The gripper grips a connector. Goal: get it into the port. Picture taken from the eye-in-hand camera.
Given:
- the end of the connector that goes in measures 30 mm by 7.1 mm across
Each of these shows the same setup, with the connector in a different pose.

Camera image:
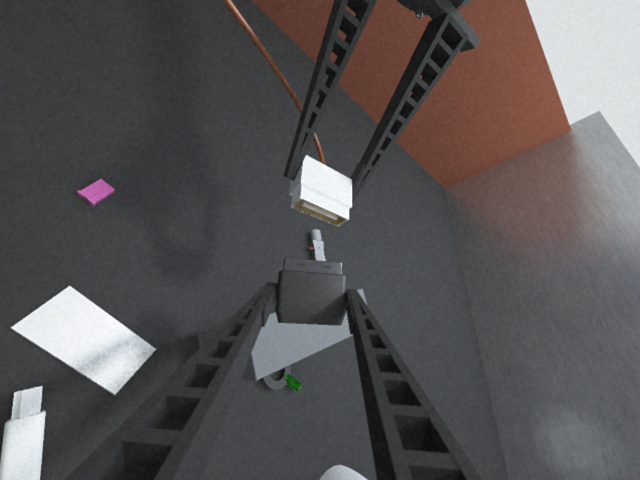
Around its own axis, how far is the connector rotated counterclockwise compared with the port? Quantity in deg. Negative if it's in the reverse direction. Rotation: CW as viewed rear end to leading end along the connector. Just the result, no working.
23
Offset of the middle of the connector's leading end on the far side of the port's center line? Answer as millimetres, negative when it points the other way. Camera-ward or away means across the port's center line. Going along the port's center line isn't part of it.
-1.5
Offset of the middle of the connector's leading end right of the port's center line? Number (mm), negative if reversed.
-2.5
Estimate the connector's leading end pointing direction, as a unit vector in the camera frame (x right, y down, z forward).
[0.04, -0.94, 0.33]
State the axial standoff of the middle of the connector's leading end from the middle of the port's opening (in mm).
31.6

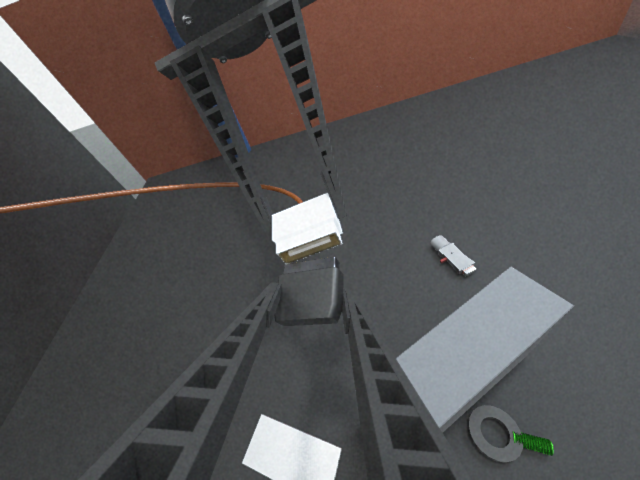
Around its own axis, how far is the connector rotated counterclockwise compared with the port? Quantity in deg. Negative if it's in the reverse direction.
4
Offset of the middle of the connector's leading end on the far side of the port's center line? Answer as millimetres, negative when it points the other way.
6.2
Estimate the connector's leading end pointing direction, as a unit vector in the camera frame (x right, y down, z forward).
[0.07, -0.84, 0.54]
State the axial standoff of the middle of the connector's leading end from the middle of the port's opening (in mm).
5.1

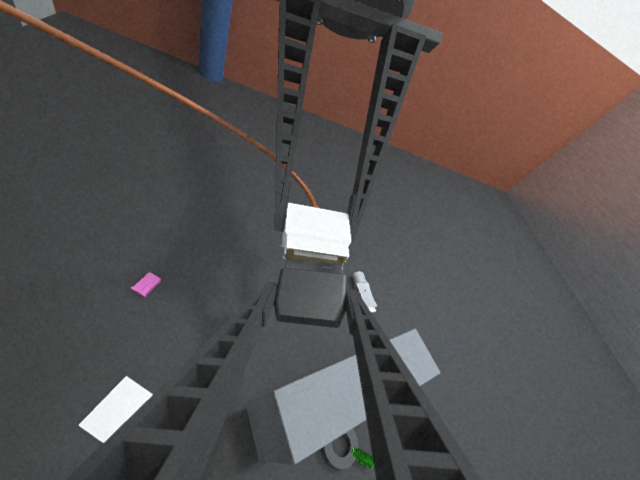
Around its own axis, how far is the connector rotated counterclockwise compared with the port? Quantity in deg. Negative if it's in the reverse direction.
12
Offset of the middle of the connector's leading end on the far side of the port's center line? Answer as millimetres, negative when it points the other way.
2.5
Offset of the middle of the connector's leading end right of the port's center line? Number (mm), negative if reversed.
-0.6
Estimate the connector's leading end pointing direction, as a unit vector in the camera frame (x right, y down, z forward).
[0.09, -0.80, 0.60]
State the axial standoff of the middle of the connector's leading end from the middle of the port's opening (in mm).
2.9

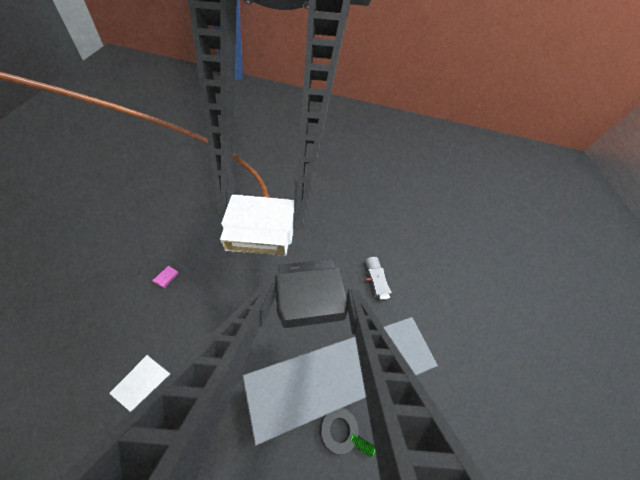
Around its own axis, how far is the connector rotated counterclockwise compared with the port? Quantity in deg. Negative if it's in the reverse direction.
0
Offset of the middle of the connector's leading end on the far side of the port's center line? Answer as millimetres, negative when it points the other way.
0.2
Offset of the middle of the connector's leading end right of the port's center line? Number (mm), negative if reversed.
29.3
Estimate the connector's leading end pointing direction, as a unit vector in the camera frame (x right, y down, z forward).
[-0.16, -0.77, 0.62]
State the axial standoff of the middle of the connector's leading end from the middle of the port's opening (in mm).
5.1

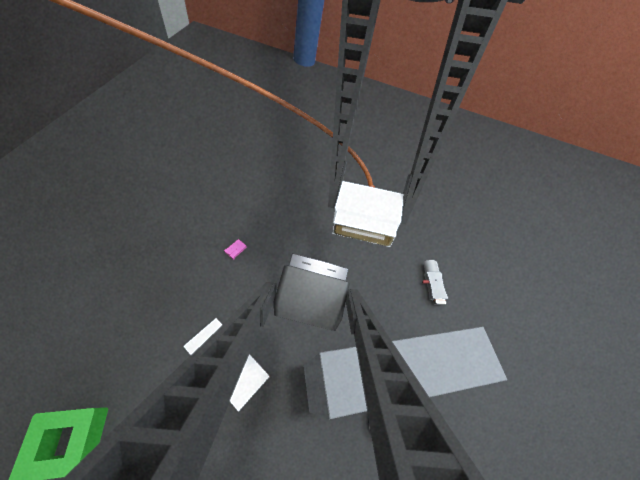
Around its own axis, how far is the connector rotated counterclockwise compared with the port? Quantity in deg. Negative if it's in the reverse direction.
-10
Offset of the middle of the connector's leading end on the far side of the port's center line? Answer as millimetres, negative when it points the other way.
1.0
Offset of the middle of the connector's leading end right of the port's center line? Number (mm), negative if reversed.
-19.2
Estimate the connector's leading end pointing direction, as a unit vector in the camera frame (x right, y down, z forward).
[0.23, -0.92, 0.31]
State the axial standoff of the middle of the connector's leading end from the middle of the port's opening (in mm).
22.6

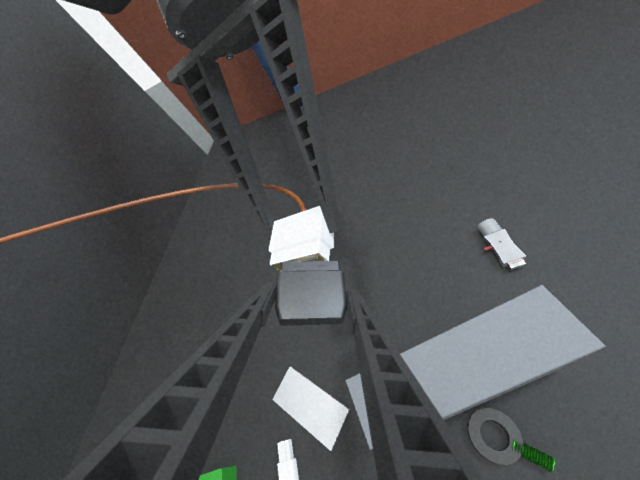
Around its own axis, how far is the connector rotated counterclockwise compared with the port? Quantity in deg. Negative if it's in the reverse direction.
-34
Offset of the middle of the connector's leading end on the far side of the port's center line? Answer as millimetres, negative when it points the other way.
-7.3
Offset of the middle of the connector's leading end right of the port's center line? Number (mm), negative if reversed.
6.5
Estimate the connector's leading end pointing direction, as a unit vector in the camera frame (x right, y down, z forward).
[-0.04, -0.81, 0.59]
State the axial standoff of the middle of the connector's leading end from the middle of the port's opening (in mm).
3.7

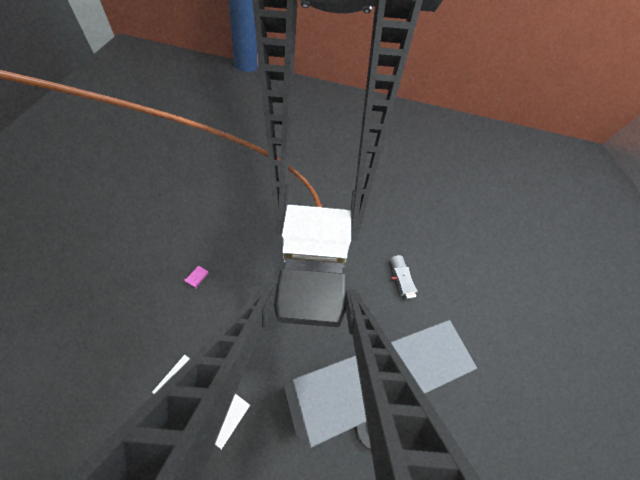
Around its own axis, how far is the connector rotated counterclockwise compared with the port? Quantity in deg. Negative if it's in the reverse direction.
0
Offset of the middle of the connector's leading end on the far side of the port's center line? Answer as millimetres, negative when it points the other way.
0.0
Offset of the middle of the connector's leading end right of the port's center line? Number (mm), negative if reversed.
0.0
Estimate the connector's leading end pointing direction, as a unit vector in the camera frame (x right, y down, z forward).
[0.07, -0.84, 0.54]
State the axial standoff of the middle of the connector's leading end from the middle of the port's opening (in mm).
2.3
